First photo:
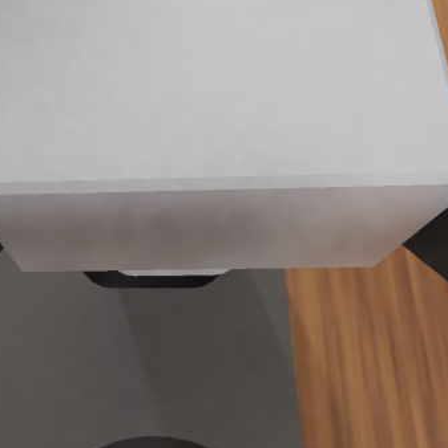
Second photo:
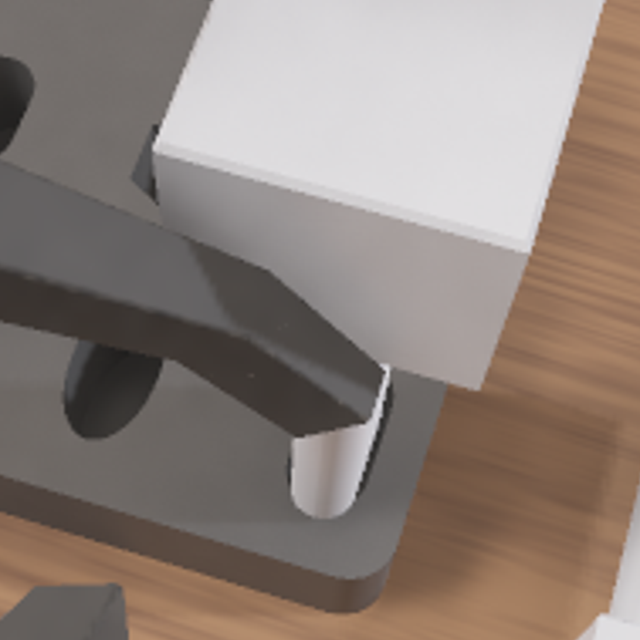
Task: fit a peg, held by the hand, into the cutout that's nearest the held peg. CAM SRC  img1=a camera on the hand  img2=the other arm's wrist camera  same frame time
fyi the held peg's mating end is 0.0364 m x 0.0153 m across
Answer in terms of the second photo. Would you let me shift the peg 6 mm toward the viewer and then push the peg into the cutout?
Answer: No. That move goes the wrong way. Move the peg 6 mm away from the viewer. Then push it straight in.
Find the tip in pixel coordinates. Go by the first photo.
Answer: [173, 247]
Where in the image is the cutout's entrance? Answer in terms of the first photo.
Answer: [151, 252]
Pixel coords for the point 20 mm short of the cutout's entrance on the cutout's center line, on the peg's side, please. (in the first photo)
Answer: [150, 232]
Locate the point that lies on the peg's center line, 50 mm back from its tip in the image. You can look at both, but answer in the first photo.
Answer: [178, 187]
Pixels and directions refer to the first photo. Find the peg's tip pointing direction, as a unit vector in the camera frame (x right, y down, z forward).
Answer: [0.08, 0.42, 0.90]
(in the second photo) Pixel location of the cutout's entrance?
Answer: [340, 432]
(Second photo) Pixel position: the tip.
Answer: [336, 449]
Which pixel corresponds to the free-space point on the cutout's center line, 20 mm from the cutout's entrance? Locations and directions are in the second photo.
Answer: [346, 391]
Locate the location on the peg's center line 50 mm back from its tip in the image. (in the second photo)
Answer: [352, 335]
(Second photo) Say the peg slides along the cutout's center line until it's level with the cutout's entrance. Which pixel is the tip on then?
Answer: [335, 454]
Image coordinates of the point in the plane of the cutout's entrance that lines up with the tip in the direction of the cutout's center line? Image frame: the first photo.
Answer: [172, 250]
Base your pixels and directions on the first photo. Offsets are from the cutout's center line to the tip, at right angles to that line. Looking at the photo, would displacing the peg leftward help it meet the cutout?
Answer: Yes
